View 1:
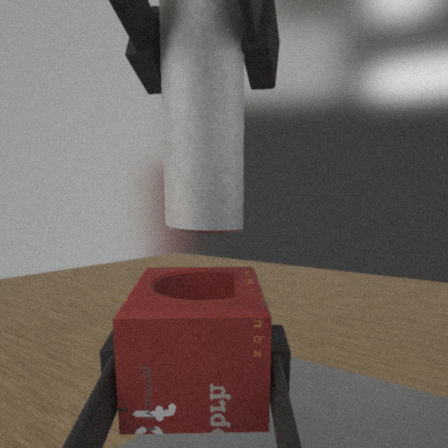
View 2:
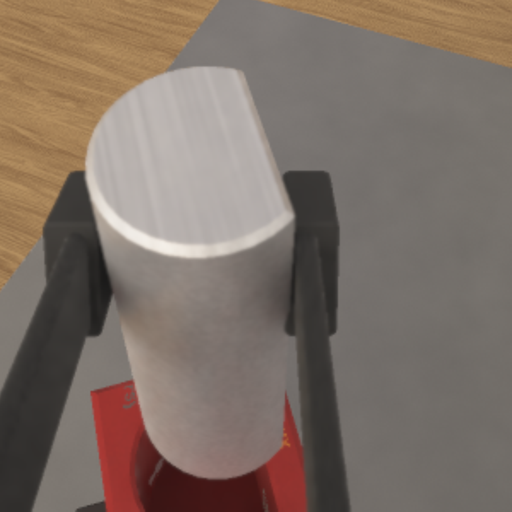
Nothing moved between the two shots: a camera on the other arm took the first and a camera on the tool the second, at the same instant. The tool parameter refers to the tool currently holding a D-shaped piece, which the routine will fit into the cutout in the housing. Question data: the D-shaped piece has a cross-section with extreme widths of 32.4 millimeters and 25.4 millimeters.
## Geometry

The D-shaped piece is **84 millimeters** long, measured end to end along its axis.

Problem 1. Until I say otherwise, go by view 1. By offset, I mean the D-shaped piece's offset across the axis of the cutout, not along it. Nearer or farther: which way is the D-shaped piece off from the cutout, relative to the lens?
Farther
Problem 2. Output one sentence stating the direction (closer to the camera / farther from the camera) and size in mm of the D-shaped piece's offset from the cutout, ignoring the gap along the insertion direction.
The D-shaped piece is 5 mm farther from the camera.
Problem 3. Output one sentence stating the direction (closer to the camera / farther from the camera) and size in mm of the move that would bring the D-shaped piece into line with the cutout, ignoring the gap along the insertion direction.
Move it 5 mm closer to the camera.
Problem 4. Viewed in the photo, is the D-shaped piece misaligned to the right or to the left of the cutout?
Right
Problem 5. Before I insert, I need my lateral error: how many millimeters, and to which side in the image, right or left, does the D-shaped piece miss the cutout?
3 mm, right
